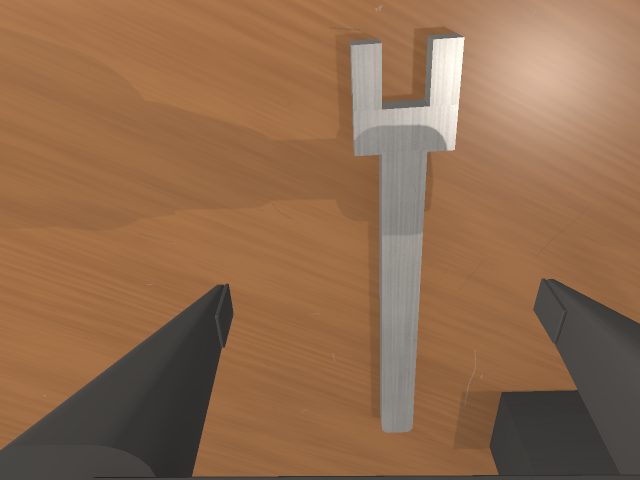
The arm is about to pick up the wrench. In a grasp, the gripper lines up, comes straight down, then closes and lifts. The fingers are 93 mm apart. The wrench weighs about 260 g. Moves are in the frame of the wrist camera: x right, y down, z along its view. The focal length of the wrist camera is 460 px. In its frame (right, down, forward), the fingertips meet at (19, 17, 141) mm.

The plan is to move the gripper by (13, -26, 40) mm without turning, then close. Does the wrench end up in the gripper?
Yes.

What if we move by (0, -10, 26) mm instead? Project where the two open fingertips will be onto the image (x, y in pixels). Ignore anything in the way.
(245, 262) and (502, 257)

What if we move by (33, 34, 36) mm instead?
(334, 374) and (578, 372)

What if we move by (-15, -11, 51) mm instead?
(219, 256) and (442, 252)

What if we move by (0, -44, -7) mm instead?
(226, 151) and (548, 144)
